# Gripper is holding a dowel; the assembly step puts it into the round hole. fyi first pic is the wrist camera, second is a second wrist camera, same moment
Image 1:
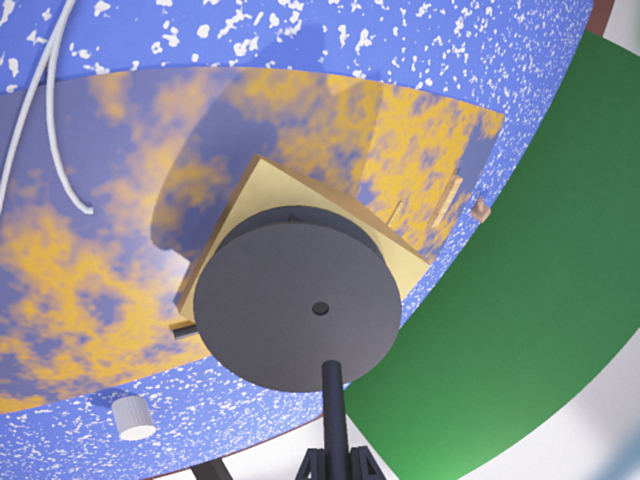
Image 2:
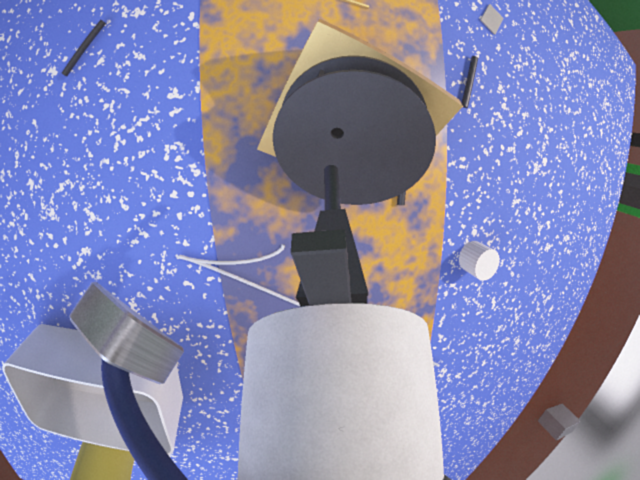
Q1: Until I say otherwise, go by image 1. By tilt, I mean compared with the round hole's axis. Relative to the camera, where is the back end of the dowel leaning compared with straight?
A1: Away from the camera
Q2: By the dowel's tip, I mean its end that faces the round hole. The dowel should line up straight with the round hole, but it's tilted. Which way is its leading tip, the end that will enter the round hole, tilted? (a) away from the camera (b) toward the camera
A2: b
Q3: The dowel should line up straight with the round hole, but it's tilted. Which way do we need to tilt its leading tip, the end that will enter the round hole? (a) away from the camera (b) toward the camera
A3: a
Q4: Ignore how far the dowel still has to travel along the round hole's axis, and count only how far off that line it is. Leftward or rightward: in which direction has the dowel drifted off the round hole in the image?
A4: Rightward
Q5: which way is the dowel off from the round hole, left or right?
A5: right
